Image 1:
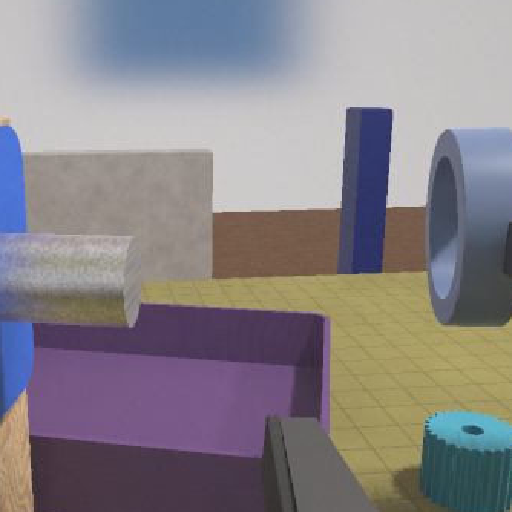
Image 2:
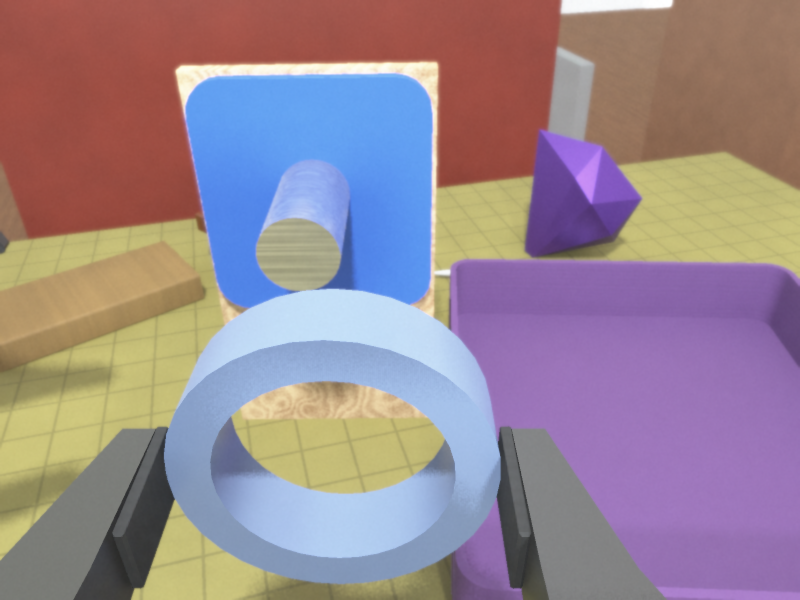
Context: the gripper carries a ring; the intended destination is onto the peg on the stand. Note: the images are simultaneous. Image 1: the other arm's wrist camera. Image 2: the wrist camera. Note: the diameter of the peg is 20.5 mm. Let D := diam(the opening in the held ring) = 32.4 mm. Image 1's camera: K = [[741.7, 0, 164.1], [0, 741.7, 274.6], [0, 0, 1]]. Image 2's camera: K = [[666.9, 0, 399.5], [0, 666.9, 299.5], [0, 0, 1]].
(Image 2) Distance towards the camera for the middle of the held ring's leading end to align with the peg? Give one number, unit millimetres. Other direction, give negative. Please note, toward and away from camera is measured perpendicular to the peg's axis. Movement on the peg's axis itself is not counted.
-14.3
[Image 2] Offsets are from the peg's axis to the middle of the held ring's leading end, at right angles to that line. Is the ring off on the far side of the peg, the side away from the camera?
No
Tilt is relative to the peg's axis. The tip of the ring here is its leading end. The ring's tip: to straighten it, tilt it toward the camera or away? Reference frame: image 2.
Toward, by 2°.
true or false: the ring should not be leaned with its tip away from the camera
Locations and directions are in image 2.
true
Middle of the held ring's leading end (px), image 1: (442, 228)
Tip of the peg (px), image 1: (133, 282)
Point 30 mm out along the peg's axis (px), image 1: (268, 287)
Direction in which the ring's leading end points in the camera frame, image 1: [-0.99, 0.00, 0.17]
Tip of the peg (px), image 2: (298, 255)
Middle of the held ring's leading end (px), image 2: (340, 417)
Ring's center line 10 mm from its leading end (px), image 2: (334, 466)
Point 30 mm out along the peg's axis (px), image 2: (279, 327)
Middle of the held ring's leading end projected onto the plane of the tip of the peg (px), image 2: (362, 214)
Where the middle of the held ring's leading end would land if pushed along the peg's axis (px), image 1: (146, 220)
